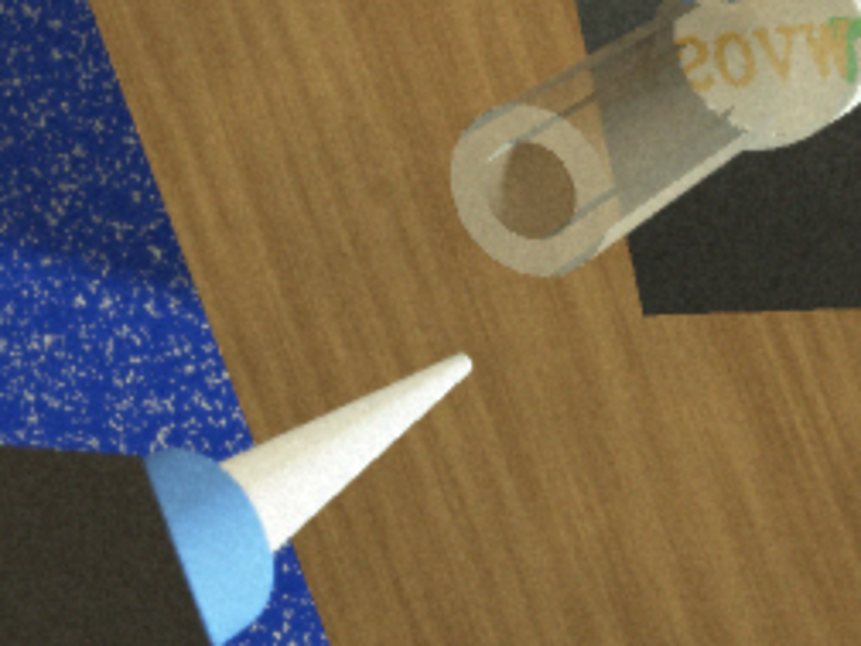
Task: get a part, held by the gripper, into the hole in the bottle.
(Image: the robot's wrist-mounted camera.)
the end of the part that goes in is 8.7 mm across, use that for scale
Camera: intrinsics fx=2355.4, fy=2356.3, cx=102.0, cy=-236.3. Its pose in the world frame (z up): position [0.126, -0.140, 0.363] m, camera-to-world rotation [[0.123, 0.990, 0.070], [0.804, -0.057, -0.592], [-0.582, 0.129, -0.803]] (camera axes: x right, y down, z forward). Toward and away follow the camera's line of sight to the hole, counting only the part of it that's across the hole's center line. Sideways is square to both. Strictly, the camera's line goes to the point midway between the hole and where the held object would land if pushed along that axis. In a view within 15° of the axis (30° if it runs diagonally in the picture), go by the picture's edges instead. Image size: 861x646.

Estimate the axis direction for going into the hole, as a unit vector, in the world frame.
[0.00, 0.00, -1.00]
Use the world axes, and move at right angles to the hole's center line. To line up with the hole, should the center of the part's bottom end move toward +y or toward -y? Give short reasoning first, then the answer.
Move toward the bottom of the picture ≈ -9.1 mm, along [0.84, 0.55, 0.00]
Move away from the viewer ≈ -11.6 mm, along [0.55, -0.84, 0.00]
y: -9.1 × 0.55 + -11.6 × -0.84 = 4.7 mm
So: +y
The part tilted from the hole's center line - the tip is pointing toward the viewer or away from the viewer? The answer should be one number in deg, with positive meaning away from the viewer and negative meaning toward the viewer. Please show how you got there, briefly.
Tip at (462, 362)
30 mm back along its center line: (272, 489)
If it were straight, that would be at (289, 488)
The difference has a component of 15.0 px away from the viewer
At about 9.72 px/mm, that's 15.0 / 9.72 = 1.5 mm
Its tail end leans asin(1.5 / 30) = 3° that way, so its tip points toward the viewer
So: -3
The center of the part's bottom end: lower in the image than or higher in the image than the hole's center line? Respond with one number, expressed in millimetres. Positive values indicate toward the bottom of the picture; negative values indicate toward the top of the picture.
+9.1
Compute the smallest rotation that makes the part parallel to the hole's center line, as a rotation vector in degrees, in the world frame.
[-3, -1, 0]
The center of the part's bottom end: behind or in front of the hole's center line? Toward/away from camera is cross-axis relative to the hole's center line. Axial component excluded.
behind
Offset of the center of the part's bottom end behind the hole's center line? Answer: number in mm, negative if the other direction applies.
+11.6
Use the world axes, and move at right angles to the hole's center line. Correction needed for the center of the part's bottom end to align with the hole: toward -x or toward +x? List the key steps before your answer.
Move toward the bottom of the picture ≈ -9.1 mm, along [0.84, 0.55, 0.00]
Move away from the viewer ≈ -11.6 mm, along [0.55, -0.84, 0.00]
x: -9.1 × 0.84 + -11.6 × 0.55 = -14.0 mm
So: -x
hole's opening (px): (529, 190)
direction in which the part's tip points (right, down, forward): [0.62, -0.14, 0.77]
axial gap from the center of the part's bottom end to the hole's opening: 7.2 mm
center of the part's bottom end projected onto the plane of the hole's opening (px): (498, 336)
